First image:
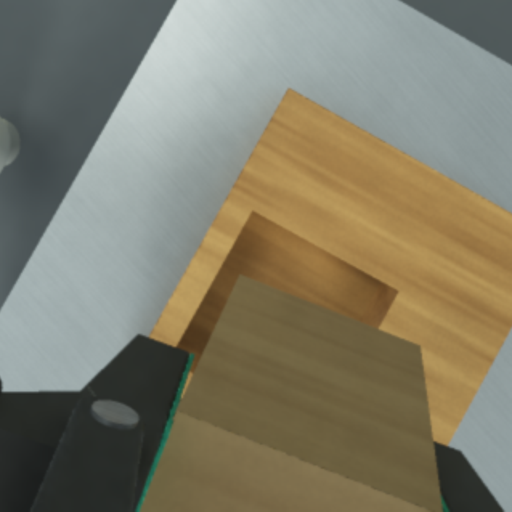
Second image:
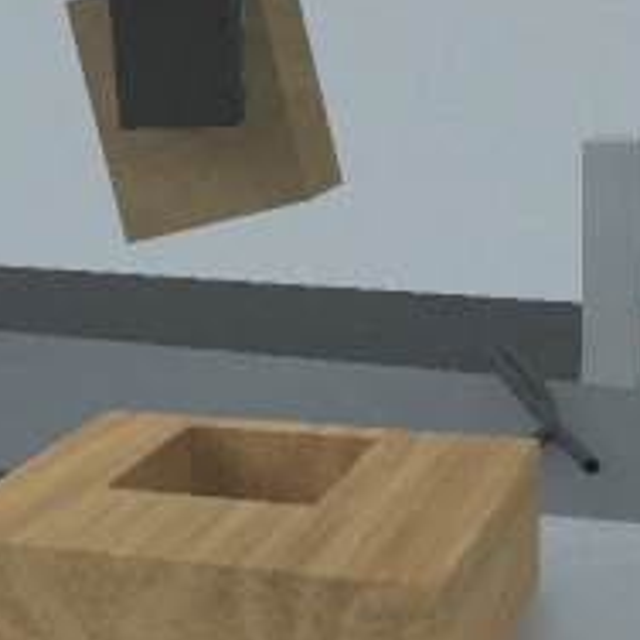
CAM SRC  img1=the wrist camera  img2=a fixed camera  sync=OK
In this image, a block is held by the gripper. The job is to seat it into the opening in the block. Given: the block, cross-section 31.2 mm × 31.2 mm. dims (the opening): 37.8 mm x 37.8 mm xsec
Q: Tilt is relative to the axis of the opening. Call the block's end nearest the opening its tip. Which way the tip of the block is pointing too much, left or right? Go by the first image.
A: It points too much to the right.
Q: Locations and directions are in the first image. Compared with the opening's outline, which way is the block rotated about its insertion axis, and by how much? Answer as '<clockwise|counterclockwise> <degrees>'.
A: counterclockwise 8
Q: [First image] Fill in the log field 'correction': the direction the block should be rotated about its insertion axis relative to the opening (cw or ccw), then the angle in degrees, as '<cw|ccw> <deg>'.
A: cw 8
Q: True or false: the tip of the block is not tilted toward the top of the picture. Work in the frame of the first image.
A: False
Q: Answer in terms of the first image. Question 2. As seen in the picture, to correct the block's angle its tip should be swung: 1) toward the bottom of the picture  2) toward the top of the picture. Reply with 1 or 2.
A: 1
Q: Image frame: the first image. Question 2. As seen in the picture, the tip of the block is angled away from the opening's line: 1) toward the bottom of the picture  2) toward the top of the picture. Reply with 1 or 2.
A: 2
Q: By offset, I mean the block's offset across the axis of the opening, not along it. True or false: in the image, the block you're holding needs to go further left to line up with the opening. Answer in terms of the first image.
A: True
